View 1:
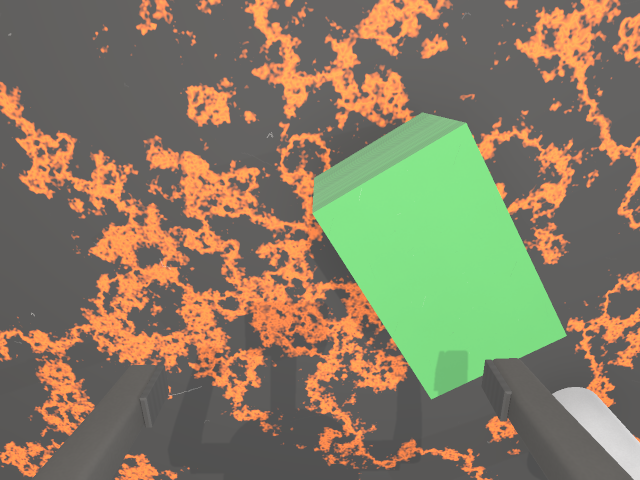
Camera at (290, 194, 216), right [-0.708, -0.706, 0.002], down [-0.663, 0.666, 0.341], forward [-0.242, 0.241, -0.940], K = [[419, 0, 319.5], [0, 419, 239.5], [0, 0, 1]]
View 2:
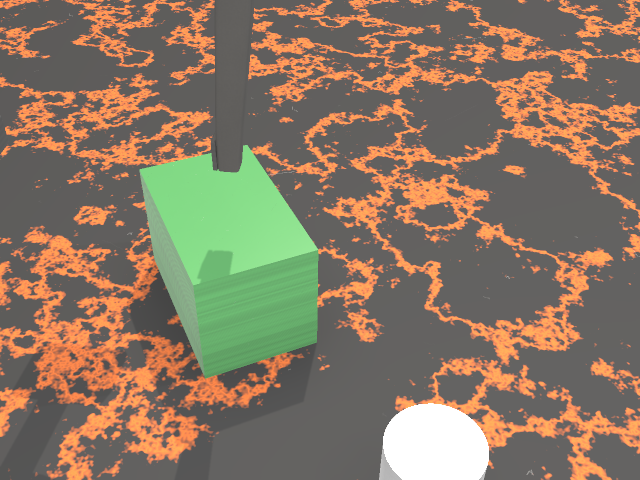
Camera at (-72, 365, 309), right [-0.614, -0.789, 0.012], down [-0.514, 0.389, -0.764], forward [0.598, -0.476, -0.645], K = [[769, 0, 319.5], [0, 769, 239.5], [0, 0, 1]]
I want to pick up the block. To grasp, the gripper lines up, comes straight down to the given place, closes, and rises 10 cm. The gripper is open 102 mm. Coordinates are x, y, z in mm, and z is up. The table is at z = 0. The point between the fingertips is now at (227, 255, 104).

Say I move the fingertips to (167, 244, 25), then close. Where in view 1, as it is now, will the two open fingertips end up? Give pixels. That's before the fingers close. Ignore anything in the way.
(321, 335) and (514, 332)

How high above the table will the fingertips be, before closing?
25 mm

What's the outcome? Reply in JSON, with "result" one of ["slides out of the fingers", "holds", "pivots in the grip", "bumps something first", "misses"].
{"result": "slides out of the fingers"}
